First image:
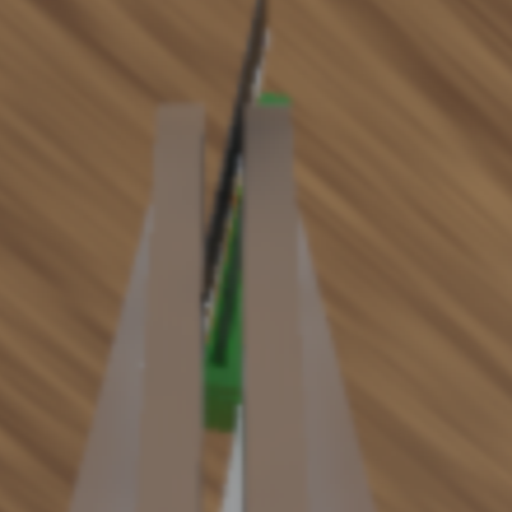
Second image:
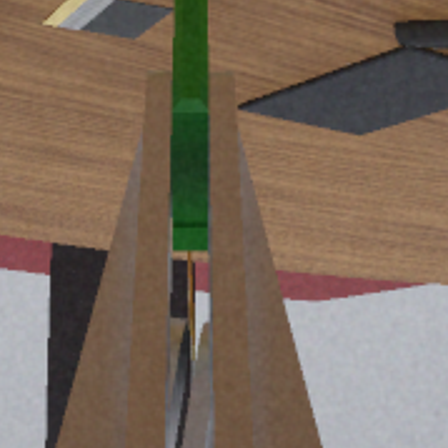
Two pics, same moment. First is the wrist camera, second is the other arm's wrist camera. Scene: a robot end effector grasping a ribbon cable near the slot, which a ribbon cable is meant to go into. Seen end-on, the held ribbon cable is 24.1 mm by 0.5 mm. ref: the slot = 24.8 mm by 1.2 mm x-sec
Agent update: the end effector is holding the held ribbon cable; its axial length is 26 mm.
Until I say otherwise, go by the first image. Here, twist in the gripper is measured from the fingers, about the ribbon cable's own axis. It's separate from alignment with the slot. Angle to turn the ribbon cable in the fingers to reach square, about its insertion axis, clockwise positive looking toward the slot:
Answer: -11°
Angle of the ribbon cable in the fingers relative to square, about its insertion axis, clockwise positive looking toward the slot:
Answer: +11°
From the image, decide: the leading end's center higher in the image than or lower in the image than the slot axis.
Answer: lower
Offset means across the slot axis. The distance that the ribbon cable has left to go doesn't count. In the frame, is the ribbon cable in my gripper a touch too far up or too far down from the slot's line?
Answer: down
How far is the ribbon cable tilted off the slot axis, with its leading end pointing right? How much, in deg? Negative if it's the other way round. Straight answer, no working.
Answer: 0
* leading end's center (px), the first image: x=233, y=204
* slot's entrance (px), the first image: x=240, y=235
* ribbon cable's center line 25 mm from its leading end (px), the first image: x=235, y=110
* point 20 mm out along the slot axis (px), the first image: x=242, y=175
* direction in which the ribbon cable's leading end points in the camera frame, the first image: [-0.01, 0.43, 0.91]
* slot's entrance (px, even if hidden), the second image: x=190, y=185
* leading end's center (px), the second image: x=191, y=290
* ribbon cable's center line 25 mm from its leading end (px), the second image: x=190, y=378
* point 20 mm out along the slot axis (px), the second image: x=189, y=270
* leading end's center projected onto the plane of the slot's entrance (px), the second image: x=191, y=198
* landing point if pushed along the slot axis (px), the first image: x=232, y=266
